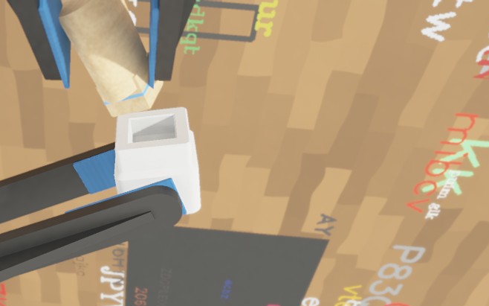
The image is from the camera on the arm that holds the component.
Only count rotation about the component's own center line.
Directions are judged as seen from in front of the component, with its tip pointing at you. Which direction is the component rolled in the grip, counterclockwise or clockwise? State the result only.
counterclockwise
